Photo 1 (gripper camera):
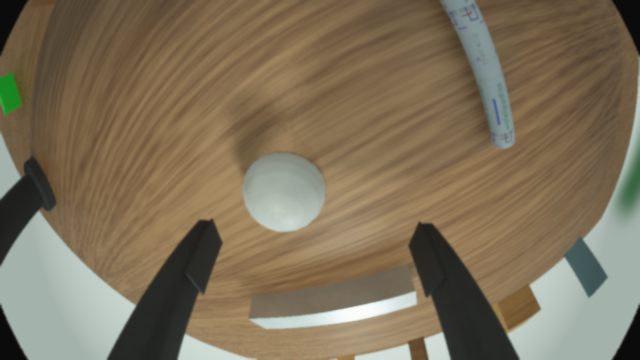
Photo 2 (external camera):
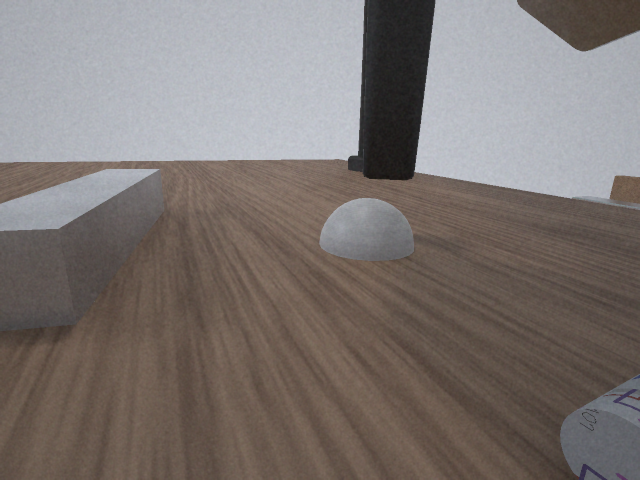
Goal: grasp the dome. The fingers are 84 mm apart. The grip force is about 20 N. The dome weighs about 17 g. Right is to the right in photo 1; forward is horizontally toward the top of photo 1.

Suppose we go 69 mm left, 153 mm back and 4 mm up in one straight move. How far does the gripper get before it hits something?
All the way
